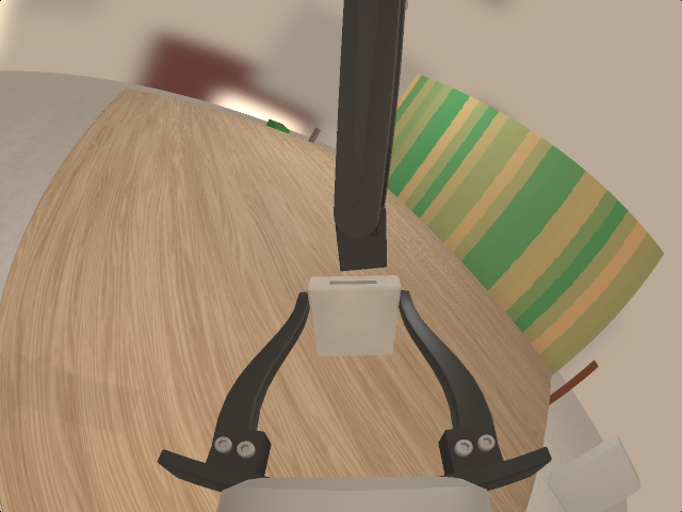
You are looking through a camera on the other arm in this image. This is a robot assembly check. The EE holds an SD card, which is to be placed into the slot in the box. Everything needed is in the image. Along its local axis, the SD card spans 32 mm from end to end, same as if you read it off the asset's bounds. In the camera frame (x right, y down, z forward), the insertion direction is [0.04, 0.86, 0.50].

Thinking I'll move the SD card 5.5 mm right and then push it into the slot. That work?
Not yet. That move goes the wrong way. Tilt the SD card's rear end 3 degrees right, pivoting on its leading end. Twist it 3 degrees clockwise, as seen from its rear end. Move the SD card 5.5 mm left. Then slide it straight in.

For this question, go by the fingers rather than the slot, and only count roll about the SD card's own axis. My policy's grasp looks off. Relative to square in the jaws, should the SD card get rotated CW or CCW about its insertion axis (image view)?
CW
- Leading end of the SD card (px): (363, 268)
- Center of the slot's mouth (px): (353, 282)
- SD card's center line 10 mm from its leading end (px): (362, 251)
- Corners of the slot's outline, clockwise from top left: (329, 281), (376, 280), (376, 283), (329, 284)
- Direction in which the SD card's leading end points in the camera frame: [0.09, 0.86, 0.50]
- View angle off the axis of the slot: 54 degrees
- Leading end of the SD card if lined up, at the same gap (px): (352, 269)
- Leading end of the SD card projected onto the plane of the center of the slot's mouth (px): (363, 281)
